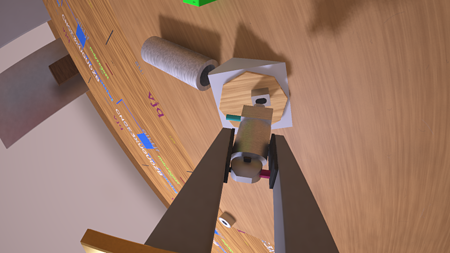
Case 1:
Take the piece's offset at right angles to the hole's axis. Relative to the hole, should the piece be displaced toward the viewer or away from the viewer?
Away from the viewer
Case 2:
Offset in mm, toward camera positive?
8 mm
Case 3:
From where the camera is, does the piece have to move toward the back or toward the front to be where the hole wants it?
back
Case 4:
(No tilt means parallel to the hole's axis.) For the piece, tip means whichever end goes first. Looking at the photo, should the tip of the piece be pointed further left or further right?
It should be pointed further left.
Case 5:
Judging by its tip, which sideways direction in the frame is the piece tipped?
Right
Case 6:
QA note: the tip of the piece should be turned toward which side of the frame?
Left
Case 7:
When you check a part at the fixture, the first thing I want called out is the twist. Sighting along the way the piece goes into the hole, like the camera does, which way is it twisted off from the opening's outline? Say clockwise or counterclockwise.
clockwise
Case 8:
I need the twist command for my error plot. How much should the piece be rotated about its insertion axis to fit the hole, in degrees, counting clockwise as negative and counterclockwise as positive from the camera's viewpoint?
13°
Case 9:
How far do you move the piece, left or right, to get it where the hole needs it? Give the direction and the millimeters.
1 mm right
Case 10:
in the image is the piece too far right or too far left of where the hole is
too far left
